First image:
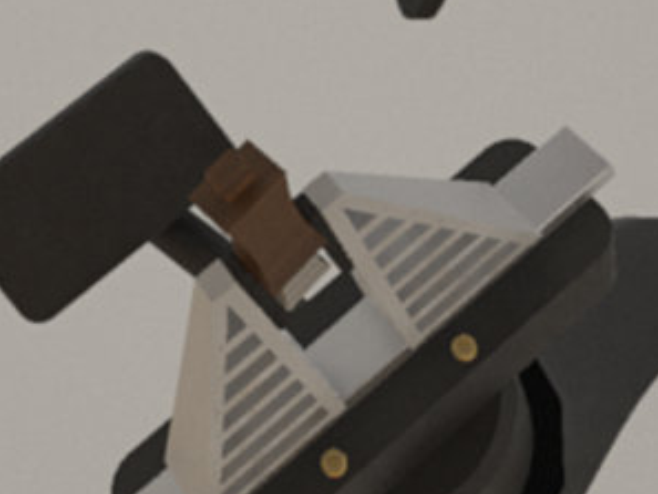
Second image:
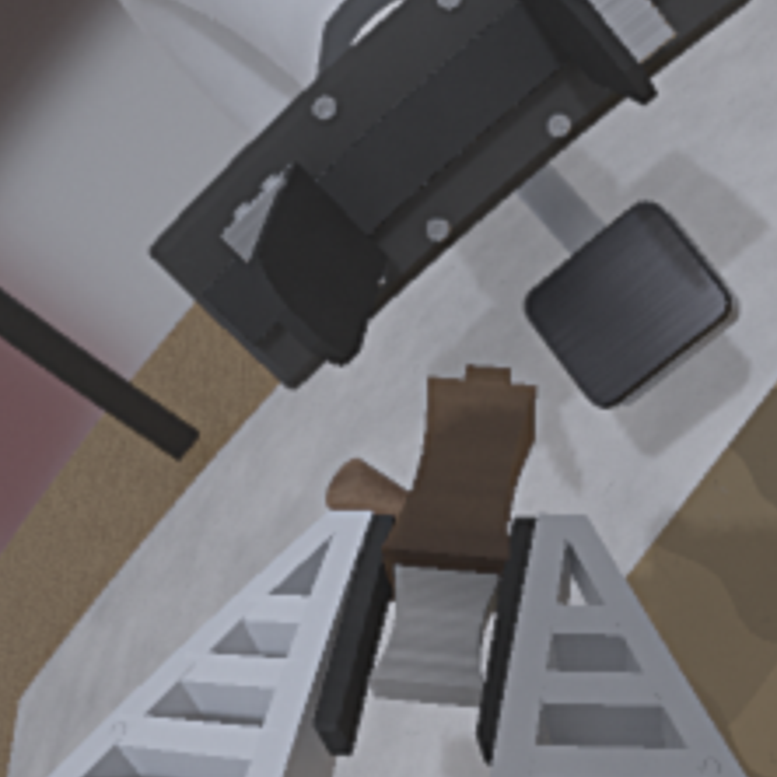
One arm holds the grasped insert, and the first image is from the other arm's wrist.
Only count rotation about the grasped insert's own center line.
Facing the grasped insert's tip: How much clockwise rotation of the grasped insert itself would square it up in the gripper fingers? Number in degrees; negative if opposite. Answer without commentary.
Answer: 7

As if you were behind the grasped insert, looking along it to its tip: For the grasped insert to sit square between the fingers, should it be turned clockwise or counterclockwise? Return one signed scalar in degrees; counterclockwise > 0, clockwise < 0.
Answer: 7
